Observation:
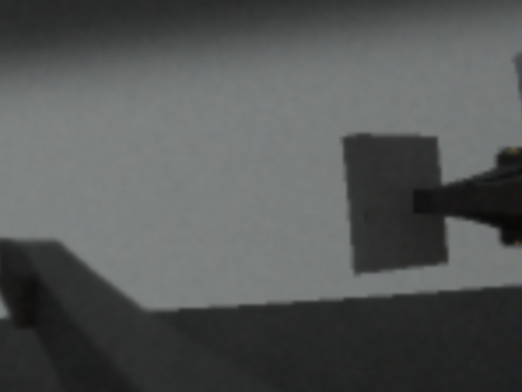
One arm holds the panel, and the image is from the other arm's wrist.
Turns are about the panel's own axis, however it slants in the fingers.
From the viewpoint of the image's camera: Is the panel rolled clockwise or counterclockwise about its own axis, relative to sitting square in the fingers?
Counterclockwise
